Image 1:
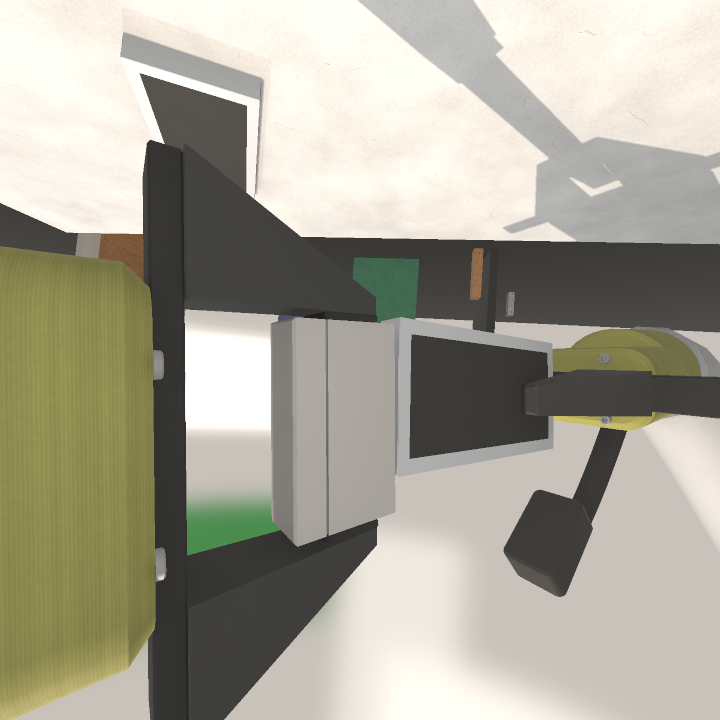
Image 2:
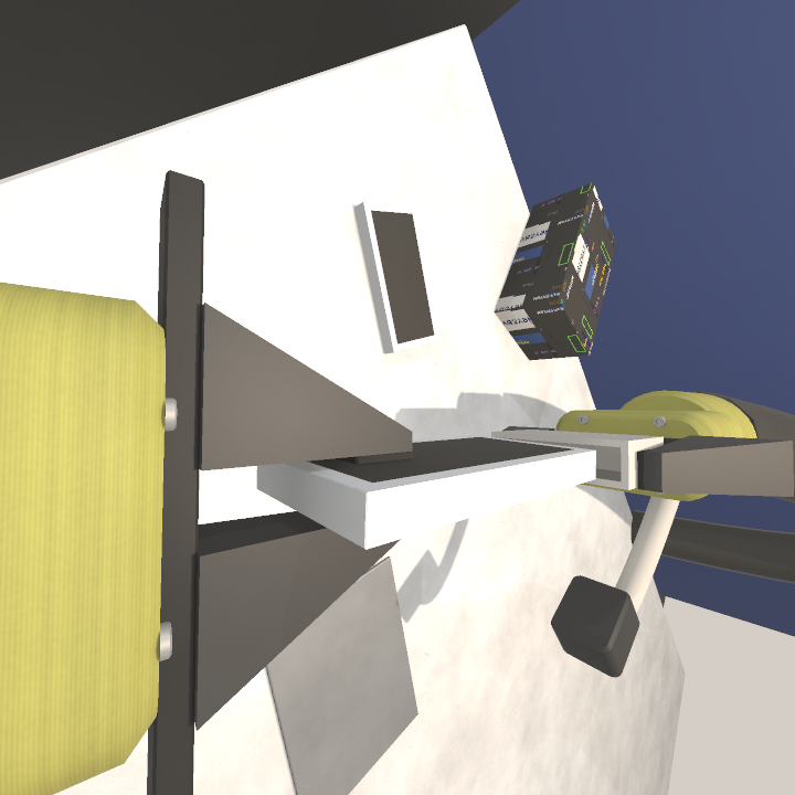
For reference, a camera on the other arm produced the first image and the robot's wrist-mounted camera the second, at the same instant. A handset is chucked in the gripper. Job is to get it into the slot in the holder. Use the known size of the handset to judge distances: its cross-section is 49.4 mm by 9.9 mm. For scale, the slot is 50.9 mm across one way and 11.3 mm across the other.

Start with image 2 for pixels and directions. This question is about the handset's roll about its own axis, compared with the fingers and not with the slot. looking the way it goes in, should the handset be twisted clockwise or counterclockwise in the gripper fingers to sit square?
counterclockwise
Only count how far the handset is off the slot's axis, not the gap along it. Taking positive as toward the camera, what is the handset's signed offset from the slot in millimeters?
-5.6 mm
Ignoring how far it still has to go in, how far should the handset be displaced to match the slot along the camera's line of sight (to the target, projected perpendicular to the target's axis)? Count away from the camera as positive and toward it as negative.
-5.6 mm
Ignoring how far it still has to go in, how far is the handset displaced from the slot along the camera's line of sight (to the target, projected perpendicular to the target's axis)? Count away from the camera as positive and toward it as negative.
+5.6 mm
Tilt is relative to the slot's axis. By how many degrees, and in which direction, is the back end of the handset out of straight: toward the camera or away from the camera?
3.7°, toward the camera
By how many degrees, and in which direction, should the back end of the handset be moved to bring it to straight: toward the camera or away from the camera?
3.7°, away from the camera
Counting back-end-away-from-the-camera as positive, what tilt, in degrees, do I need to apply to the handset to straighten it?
3.7 degrees
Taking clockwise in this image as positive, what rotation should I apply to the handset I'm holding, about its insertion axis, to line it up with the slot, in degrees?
-2.5°
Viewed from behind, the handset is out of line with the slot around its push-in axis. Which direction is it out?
Clockwise
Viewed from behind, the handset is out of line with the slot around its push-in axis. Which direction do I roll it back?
Counterclockwise
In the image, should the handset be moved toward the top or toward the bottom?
Bottom
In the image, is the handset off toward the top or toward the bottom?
Top
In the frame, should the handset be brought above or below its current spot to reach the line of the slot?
Below
